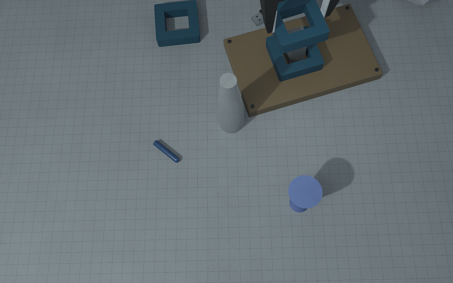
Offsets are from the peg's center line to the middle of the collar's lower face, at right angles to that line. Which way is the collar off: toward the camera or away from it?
Away from the camera, 6 mm.

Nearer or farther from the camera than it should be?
farther

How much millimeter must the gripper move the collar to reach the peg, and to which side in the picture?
3 mm to the right
